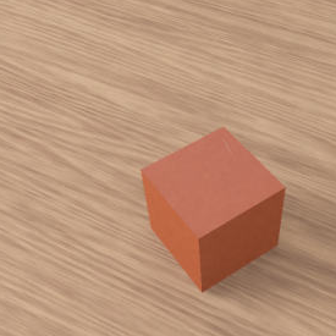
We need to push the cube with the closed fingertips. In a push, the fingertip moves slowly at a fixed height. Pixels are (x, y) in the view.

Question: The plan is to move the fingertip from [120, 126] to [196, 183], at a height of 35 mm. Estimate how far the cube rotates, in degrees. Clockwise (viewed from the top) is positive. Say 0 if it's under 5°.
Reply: 0
